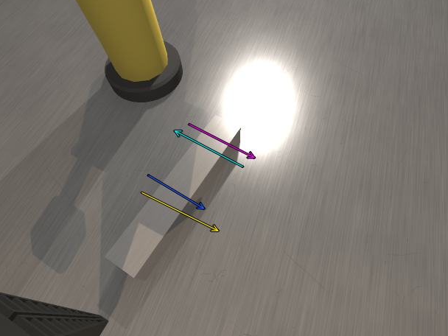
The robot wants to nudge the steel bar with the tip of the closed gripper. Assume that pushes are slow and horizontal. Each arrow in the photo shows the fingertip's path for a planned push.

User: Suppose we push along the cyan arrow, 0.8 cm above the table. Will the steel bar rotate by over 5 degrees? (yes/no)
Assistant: yes

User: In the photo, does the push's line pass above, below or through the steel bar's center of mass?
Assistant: Above it

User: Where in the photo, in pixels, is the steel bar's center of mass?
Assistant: (183, 190)

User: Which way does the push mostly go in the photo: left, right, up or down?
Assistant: left

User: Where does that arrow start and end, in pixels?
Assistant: From (242, 166) to (174, 130)
